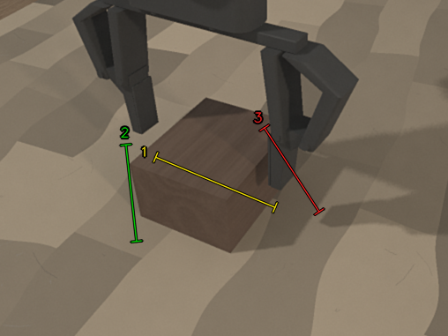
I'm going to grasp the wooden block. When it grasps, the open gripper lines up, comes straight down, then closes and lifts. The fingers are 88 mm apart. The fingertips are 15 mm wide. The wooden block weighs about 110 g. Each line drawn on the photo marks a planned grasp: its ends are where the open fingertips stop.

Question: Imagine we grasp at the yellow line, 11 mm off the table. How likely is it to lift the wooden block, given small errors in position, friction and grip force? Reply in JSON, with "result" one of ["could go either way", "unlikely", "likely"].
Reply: {"result": "likely"}
